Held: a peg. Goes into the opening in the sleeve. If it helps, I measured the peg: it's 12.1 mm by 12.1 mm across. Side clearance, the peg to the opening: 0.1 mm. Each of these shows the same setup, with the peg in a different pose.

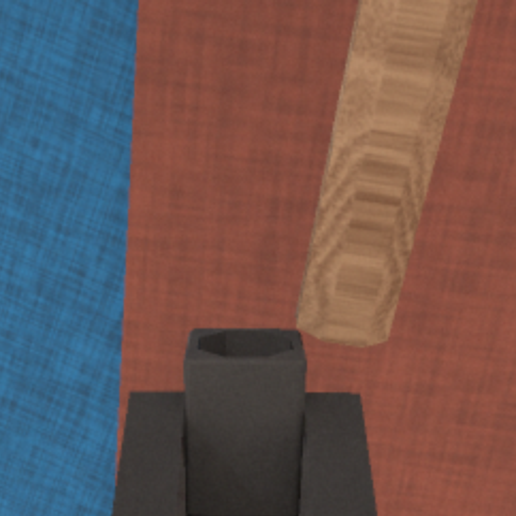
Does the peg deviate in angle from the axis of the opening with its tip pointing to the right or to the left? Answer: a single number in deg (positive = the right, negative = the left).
-9
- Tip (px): [340, 326]

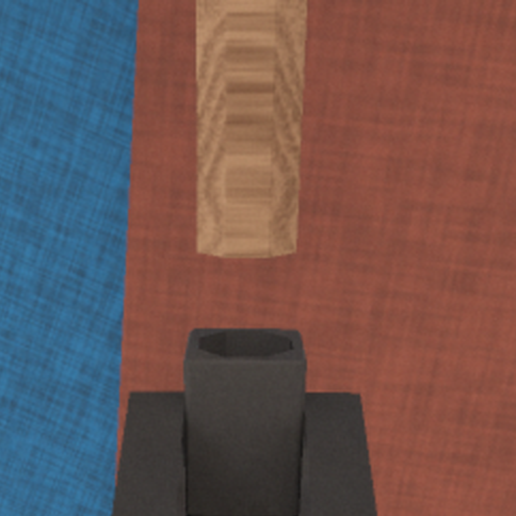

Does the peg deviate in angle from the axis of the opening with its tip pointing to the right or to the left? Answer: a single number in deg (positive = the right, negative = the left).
0
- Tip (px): [246, 248]

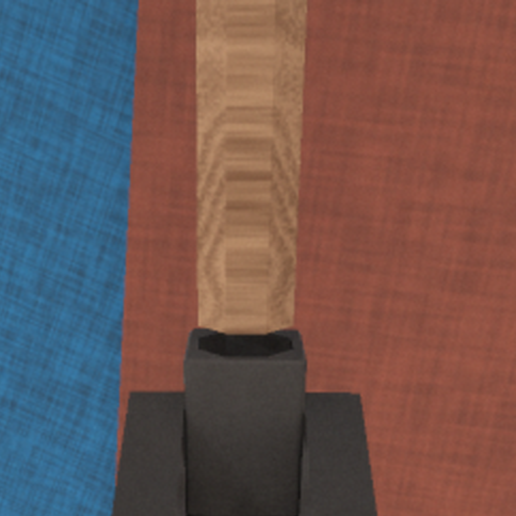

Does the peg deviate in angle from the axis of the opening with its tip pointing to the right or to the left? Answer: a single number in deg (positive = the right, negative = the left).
0
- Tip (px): [245, 320]
